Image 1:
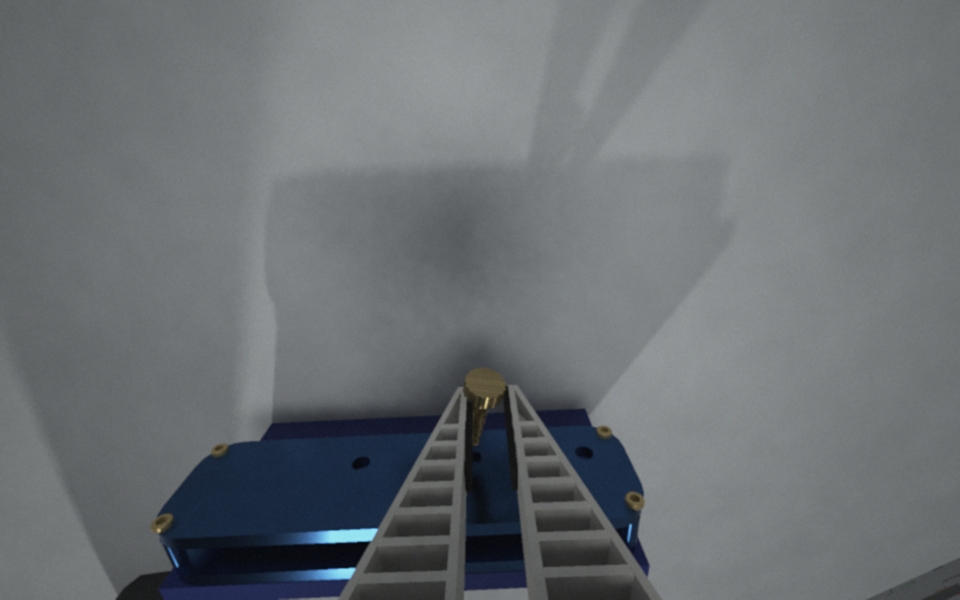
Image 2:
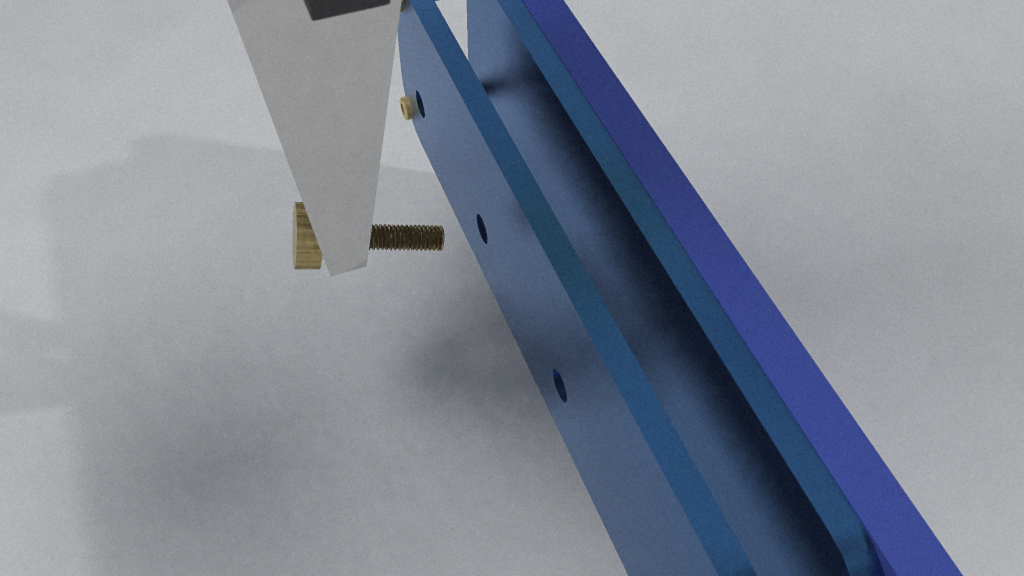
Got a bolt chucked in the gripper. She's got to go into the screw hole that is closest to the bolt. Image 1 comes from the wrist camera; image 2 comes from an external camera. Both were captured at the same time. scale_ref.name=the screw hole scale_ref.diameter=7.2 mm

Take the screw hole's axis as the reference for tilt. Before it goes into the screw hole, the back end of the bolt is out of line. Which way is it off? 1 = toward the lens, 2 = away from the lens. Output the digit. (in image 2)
1
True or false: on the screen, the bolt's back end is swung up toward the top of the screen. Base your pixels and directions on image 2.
True
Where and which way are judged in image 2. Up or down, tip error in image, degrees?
Down 16.6°
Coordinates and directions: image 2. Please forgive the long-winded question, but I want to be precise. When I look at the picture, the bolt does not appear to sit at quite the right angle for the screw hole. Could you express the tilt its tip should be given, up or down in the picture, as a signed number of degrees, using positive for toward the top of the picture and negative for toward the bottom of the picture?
+16.6°
